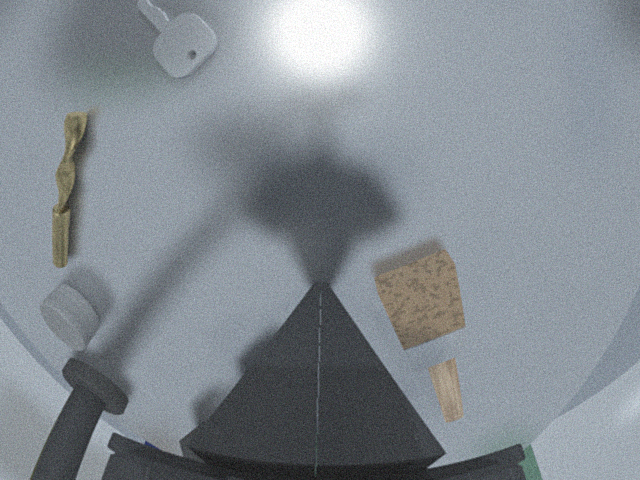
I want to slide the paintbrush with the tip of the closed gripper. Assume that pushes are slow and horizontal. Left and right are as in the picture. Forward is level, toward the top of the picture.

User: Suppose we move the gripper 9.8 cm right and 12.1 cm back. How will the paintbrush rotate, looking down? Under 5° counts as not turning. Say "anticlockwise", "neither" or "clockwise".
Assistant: neither
